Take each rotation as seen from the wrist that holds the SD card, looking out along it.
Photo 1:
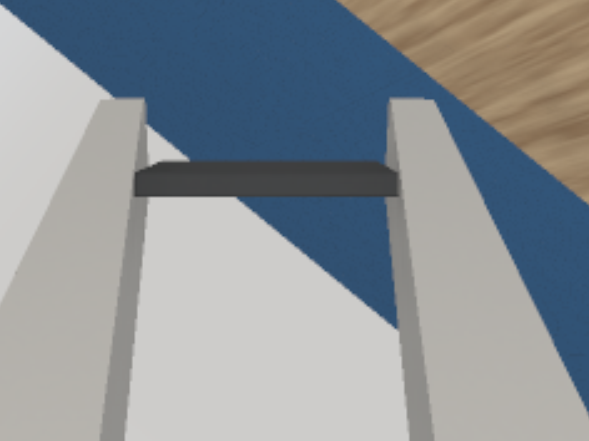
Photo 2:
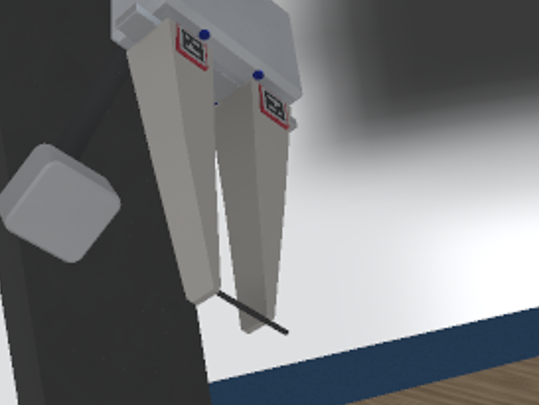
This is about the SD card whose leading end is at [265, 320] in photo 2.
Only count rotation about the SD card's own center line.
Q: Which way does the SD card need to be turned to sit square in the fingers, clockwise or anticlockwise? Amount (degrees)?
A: 0 degrees
